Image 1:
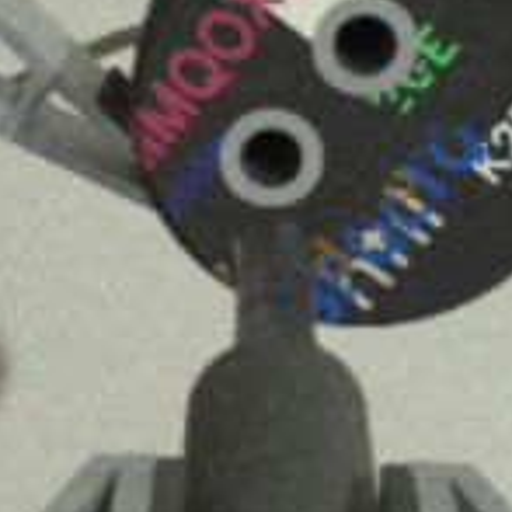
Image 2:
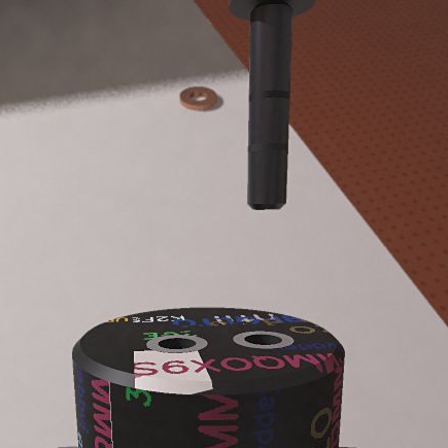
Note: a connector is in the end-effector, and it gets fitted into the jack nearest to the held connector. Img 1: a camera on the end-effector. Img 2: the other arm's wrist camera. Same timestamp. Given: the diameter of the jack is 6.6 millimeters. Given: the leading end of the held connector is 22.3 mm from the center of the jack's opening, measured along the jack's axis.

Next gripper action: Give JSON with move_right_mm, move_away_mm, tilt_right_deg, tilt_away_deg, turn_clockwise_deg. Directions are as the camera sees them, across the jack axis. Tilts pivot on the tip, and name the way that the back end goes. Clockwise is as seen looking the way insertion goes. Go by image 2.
{"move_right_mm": 0.0, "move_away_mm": 0.0, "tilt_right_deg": 0, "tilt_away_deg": 0, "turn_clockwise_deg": 0}
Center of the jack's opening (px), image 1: (271, 158)
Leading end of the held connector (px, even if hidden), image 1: (273, 246)
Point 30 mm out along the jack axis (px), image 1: (273, 283)
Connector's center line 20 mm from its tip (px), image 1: (275, 351)
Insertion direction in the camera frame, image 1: [0.03, -0.26, 0.96]
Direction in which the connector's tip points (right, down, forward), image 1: [0.03, -0.26, 0.96]
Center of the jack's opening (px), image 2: (263, 339)
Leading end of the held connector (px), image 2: (266, 209)
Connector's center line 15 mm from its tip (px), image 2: (268, 112)
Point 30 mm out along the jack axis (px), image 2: (267, 160)
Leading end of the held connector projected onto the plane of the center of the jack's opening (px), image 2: (263, 339)
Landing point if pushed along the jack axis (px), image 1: (271, 158)
